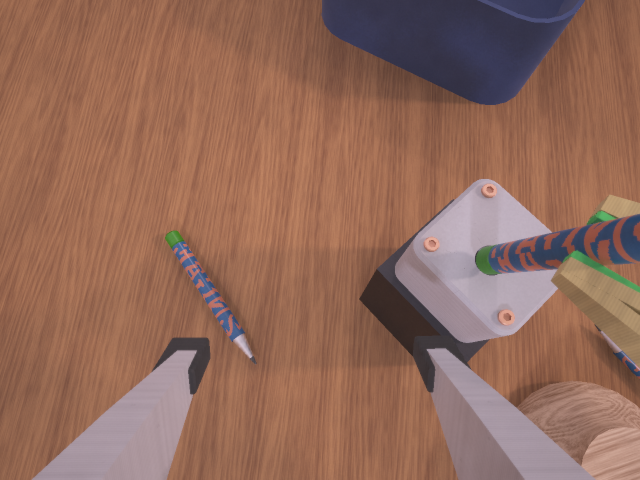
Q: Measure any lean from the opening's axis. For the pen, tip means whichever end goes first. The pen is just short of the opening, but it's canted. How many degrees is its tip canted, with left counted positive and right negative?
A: +5°
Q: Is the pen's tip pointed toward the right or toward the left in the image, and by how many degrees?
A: Toward the left, 5°
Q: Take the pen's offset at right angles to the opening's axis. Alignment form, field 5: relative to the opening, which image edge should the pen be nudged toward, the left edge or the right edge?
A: Right edge
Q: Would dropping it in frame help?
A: No
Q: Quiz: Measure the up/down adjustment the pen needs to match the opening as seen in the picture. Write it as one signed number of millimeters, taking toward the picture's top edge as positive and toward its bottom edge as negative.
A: +1 mm
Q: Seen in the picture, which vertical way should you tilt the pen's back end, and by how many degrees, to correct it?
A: Up, 10°
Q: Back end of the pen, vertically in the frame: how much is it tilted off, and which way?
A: 10°, down
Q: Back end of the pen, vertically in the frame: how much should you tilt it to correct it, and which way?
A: 10°, up
